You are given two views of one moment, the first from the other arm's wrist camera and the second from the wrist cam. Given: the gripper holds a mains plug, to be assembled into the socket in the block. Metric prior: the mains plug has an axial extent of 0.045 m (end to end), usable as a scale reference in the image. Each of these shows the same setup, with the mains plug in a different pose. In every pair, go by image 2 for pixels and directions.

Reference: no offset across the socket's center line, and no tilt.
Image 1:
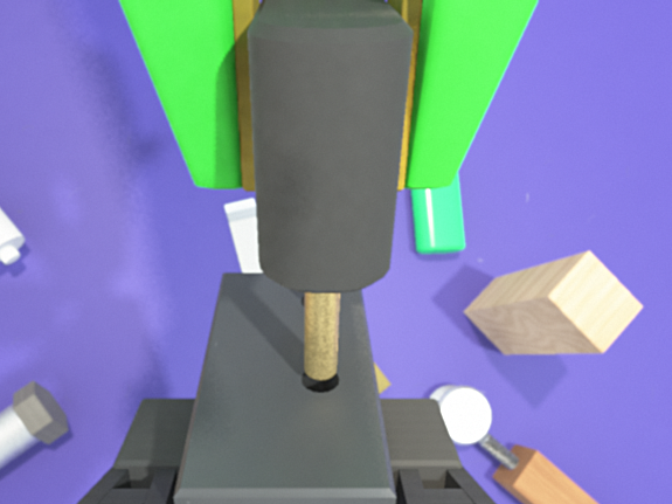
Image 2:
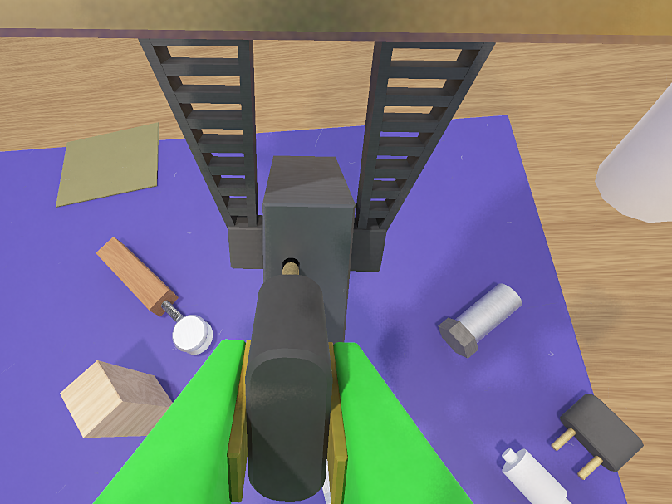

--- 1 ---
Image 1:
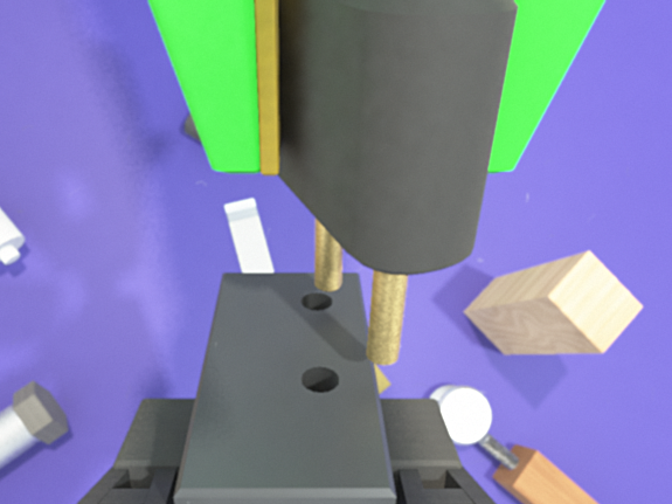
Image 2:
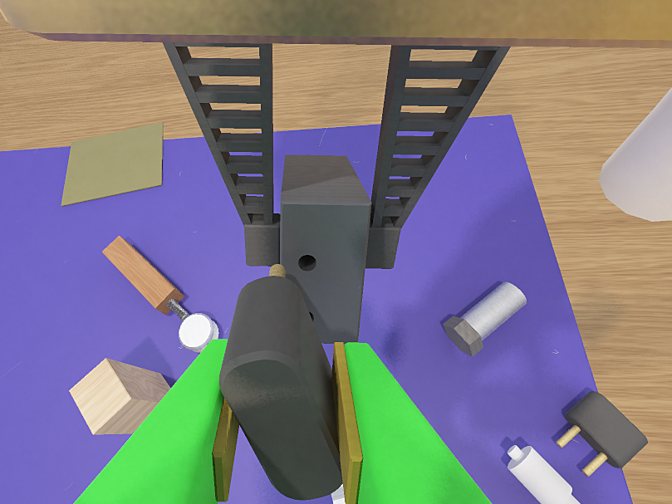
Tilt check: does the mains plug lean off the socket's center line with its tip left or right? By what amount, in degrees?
0°

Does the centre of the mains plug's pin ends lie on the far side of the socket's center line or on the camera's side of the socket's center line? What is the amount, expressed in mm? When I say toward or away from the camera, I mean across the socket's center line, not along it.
0 mm

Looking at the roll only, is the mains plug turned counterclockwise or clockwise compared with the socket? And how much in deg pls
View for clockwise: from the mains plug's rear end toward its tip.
counterclockwise, 21°

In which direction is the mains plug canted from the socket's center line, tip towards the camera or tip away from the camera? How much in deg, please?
0°
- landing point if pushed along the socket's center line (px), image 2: (289, 290)

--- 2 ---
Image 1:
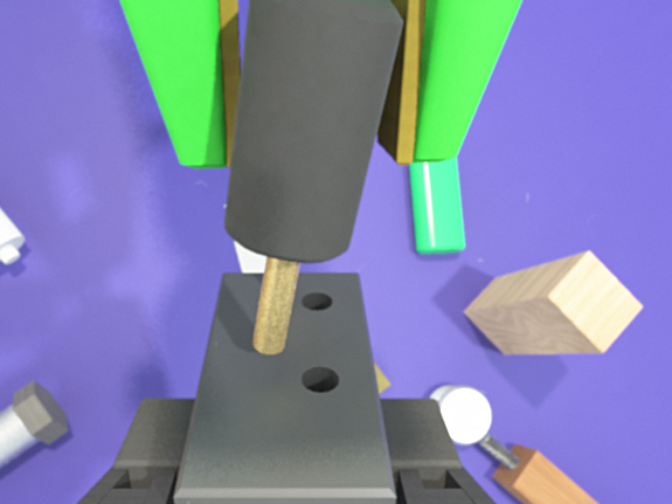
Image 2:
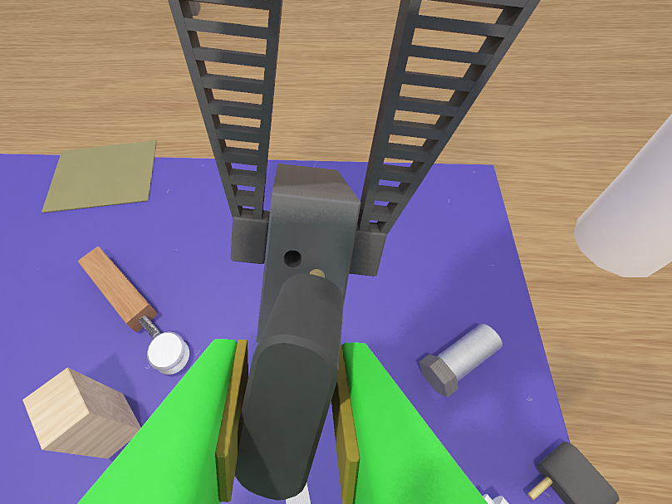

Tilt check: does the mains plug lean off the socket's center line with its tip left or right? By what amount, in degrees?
right, 10°

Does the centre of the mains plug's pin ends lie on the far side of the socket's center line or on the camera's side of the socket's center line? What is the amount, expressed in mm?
far side, 4 mm

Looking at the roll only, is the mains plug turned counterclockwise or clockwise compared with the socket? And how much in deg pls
clockwise, 5°

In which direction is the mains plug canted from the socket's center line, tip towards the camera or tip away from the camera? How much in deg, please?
0°
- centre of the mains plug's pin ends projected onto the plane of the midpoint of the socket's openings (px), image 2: (309, 299)

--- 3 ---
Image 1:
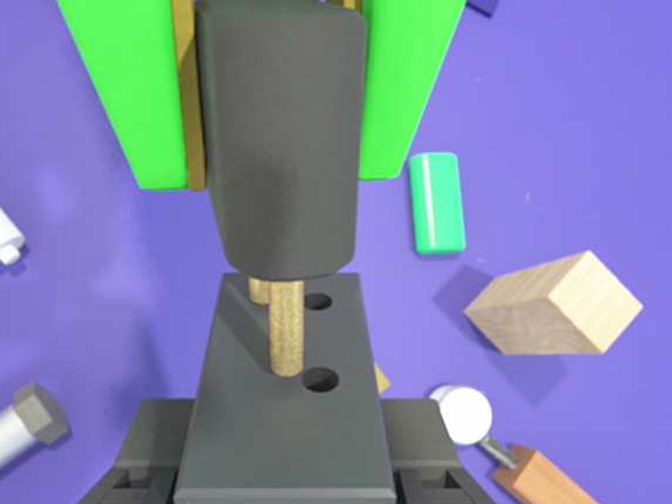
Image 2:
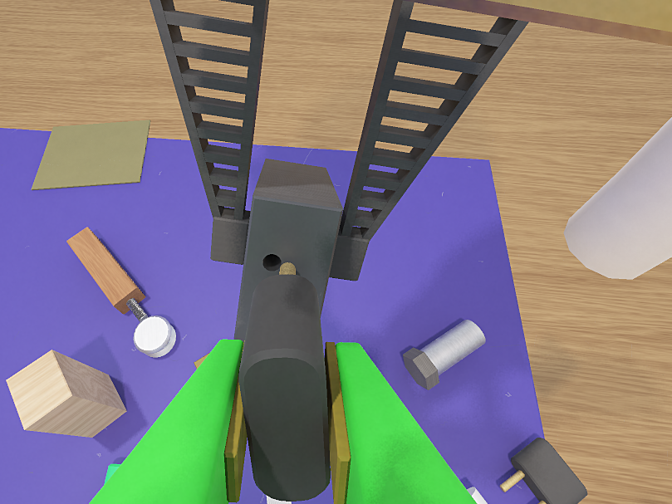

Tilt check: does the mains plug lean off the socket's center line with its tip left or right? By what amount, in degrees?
0°

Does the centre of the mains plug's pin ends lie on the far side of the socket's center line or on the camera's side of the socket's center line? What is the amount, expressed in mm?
far side, 1 mm

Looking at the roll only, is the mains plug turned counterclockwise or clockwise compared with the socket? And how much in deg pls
counterclockwise, 13°

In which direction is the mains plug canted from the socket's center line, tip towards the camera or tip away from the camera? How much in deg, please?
towards, 3°
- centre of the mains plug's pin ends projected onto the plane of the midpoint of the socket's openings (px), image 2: (290, 295)

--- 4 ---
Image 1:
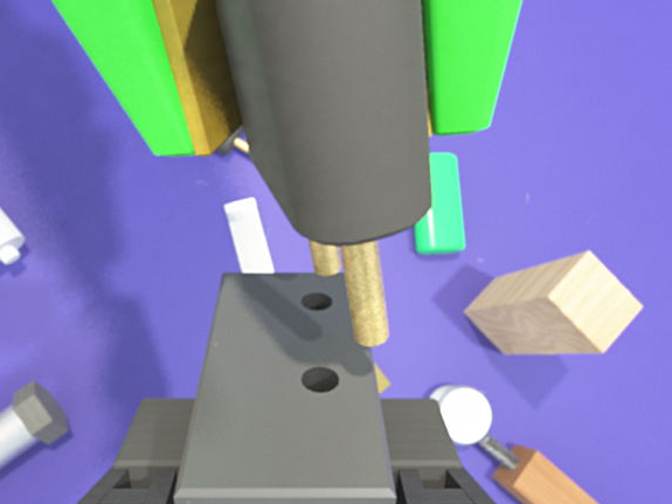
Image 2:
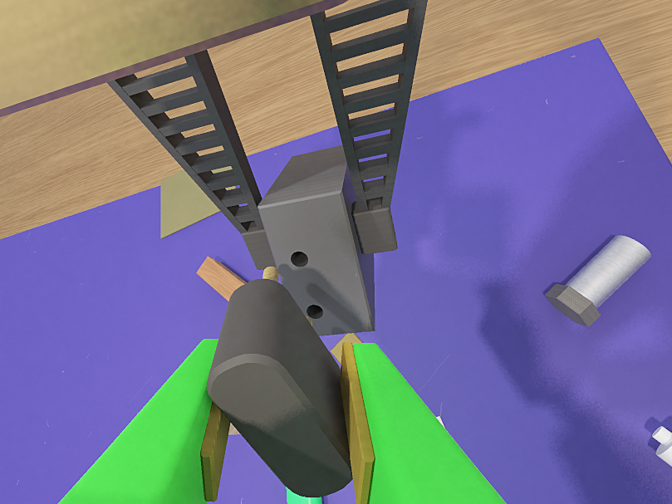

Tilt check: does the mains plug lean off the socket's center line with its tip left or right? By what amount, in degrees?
left, 9°

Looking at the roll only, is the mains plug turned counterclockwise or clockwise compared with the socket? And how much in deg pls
counterclockwise, 15°

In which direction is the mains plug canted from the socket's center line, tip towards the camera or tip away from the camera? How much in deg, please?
away, 4°
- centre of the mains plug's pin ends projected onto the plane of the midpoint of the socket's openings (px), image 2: (293, 282)
